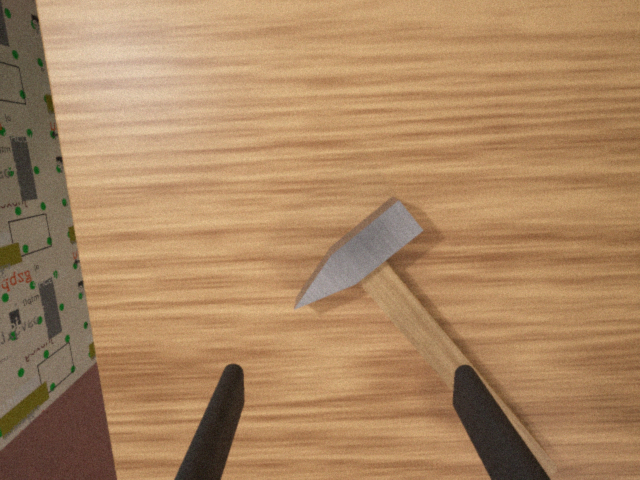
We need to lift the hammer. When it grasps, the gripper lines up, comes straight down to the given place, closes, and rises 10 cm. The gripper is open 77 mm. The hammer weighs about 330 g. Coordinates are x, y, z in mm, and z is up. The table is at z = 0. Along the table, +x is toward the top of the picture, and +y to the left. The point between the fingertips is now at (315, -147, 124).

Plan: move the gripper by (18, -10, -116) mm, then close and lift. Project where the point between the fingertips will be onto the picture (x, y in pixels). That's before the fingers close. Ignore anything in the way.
(353, 260)

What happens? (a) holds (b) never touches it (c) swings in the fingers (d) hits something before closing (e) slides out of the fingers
a
